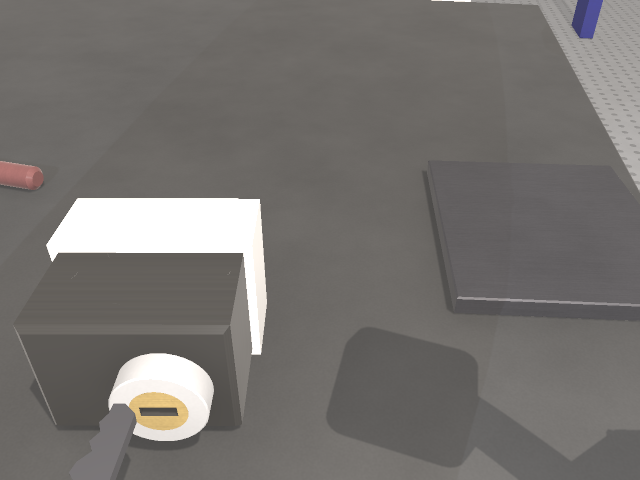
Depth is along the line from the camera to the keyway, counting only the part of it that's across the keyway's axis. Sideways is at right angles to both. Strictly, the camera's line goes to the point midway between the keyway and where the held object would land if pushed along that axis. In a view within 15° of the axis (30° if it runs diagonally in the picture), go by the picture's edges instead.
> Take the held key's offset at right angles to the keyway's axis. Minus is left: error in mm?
-8.8 mm

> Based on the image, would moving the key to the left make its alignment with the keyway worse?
Yes

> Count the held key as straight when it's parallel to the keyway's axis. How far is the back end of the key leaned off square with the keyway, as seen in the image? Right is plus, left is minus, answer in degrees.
-2°

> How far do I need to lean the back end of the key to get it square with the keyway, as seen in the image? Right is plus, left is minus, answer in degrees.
2°

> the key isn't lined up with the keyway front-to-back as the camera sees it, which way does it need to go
back, away from the camera

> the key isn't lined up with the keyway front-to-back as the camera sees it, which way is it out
forward, toward the camera

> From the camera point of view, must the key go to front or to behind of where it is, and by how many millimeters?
To behind, 8.6 mm

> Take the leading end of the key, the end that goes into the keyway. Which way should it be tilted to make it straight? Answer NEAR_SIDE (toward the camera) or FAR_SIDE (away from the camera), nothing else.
NEAR_SIDE

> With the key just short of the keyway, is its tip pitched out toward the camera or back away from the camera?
Back away from the camera

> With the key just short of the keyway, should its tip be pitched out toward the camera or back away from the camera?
Out toward the camera
